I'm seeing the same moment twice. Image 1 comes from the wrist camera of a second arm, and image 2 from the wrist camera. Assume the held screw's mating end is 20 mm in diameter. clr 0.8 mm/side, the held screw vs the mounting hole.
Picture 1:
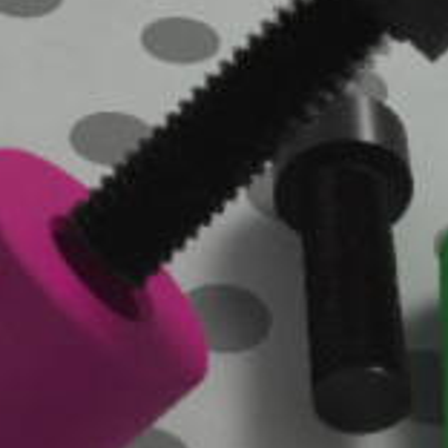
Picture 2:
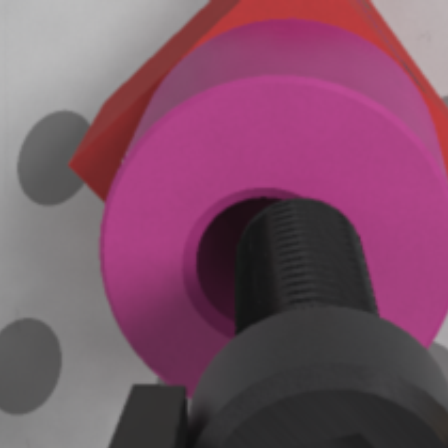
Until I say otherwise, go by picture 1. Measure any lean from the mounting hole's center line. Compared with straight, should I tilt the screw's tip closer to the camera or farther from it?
Farther from the camera.
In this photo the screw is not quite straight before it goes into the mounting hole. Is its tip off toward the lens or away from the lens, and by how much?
Toward the lens, 3°
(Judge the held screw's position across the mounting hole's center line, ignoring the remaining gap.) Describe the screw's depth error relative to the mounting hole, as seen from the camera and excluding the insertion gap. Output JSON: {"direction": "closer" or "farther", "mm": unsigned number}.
{"direction": "farther", "mm": 5.3}
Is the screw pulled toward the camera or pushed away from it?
pushed
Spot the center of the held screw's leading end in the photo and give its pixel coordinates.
[103, 250]
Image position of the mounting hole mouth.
[102, 269]
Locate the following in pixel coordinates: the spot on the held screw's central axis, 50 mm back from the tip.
[311, 51]
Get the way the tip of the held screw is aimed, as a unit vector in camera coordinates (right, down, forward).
[-0.68, 0.65, 0.32]
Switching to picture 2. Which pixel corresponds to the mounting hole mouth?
[264, 268]
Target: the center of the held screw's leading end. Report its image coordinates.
[299, 257]
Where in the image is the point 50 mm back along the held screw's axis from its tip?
[315, 388]
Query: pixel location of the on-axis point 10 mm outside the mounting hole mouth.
[261, 291]
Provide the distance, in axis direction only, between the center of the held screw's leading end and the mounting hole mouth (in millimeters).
0.7 mm
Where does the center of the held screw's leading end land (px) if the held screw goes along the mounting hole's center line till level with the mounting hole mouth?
[299, 256]
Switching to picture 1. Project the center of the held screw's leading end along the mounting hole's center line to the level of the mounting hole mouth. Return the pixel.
[101, 253]
